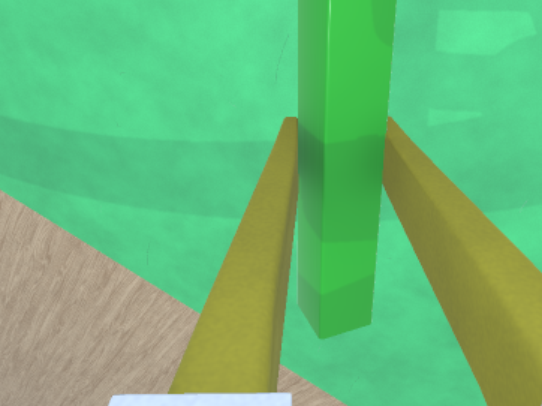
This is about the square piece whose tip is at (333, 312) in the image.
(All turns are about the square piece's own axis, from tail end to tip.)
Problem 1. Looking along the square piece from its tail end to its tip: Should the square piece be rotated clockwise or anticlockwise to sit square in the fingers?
Clockwise
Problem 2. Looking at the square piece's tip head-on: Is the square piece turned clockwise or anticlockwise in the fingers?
Clockwise
